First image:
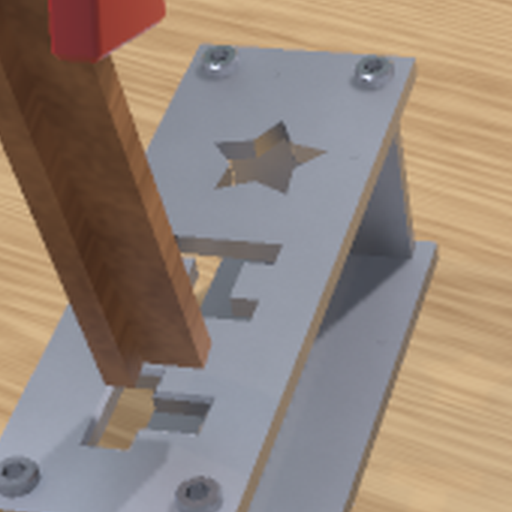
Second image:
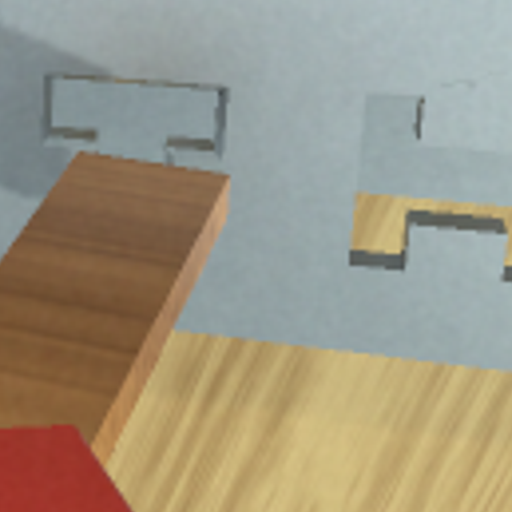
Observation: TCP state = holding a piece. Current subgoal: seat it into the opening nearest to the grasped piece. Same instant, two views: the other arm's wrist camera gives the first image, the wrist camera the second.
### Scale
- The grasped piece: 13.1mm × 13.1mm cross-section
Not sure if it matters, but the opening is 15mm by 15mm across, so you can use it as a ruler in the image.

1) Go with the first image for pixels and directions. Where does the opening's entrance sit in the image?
(152, 410)

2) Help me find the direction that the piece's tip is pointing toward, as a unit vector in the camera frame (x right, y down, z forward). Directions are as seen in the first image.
[0.13, 0.55, 0.82]

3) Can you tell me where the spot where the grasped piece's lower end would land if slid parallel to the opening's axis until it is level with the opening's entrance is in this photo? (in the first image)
(175, 401)

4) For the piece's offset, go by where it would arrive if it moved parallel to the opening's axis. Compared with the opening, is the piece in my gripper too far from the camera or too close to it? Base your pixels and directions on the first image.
It's too far from the camera.

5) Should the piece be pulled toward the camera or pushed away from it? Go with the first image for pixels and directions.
pulled

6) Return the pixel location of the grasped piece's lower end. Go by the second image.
(150, 224)

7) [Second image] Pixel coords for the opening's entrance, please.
(130, 159)

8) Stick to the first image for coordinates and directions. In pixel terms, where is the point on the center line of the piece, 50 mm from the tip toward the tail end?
(70, 109)

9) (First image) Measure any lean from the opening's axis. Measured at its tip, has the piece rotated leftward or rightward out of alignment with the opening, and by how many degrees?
Rightward, 4.6°

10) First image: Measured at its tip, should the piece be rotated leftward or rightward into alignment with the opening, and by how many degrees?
Leftward, 4.6°

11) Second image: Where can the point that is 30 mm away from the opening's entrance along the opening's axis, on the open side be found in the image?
(117, 294)

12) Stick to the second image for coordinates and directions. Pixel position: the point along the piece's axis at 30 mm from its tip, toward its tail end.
(68, 368)

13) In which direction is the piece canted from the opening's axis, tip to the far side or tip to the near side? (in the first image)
Far side

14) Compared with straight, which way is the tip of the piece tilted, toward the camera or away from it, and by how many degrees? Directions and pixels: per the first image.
Away from the camera, 9.3°

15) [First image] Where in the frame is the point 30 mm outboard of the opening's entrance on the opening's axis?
(110, 248)

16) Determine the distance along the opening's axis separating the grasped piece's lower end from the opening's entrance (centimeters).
0.89 cm

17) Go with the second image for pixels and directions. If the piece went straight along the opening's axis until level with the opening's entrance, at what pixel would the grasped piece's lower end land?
(152, 187)

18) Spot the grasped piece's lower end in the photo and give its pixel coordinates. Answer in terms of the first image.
(164, 355)

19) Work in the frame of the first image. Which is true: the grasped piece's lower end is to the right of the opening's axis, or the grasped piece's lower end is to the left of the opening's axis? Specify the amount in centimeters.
Right, 0.35 cm

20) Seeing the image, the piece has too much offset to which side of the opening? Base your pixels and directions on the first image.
The right

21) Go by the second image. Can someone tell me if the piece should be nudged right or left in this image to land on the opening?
It should be nudged left.

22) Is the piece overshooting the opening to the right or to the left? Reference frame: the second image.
right

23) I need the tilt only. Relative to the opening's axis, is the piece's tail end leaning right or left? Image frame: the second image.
Left

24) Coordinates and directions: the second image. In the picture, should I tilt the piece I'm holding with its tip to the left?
Yes
